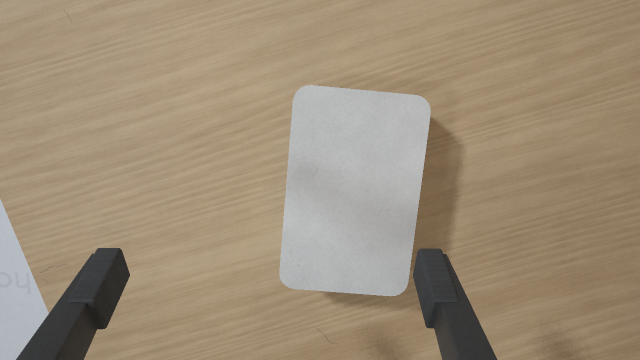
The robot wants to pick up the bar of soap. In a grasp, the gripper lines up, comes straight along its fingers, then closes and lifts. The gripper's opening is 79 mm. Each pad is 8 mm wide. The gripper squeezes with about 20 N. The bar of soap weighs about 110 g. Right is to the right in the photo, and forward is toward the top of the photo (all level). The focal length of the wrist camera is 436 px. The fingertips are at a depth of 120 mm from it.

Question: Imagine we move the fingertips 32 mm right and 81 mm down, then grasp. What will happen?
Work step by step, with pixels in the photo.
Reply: Open fingertips: (271, 197) and (443, 198)
Their height above the table: 17 mm
Way in: clear.
The fingers overlap it by 13 mm from their tips.
Width at the pads: 58 mm
Once gripped, the pads press on it head-on.
Weight: about 110 g
Center of mass: (350, 189)
The pads can hold that.
Answer: It's held firmly, and lifts cleanly.

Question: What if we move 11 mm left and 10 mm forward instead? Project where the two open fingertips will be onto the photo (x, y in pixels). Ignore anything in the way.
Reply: (83, 225) and (377, 226)

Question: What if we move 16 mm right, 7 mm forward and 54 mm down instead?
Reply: (224, 195) and (424, 196)

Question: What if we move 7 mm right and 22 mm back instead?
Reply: (157, 334) and (435, 334)
